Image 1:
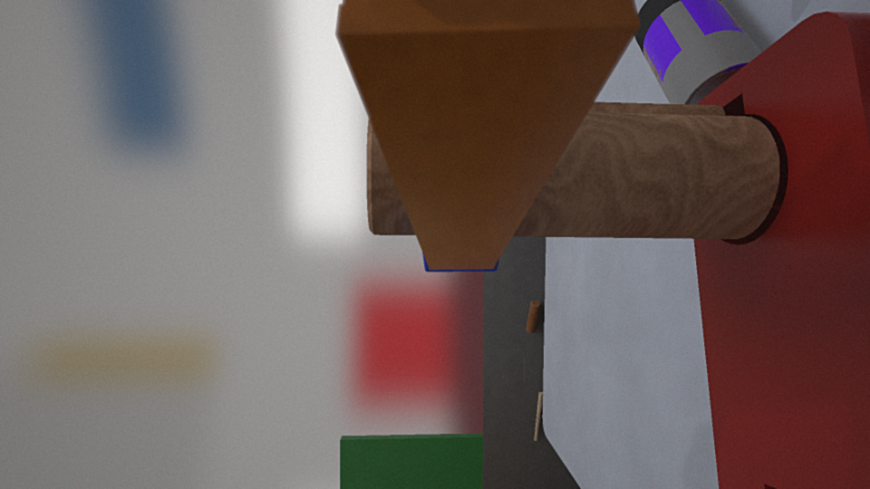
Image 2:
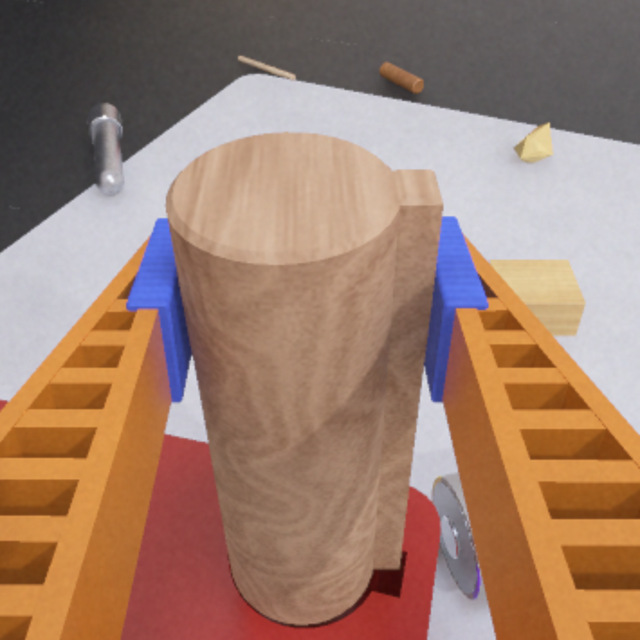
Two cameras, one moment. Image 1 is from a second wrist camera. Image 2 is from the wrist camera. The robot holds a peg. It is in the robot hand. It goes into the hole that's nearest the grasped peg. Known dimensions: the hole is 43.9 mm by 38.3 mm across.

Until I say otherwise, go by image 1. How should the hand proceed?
Twist the peg 14.8 degrees clockwise, as seen from its rear end. Move the peg 0.0018 m away from the camera. Then slide it straight in.
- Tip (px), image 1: x=737, y=179
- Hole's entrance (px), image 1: x=738, y=180
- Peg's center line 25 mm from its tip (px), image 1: x=654, y=177
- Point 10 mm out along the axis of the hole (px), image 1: x=705, y=180
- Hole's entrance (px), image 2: x=304, y=550
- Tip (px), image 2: x=301, y=554
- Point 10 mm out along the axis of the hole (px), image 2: x=303, y=528
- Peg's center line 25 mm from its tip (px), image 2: x=298, y=496
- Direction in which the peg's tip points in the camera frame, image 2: [0.04, 0.77, 0.64]
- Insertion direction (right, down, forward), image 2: [0.05, 0.77, 0.64]
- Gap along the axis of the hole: 0.0015 m
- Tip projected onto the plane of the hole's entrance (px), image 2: x=302, y=557
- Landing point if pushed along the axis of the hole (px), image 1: x=742, y=179
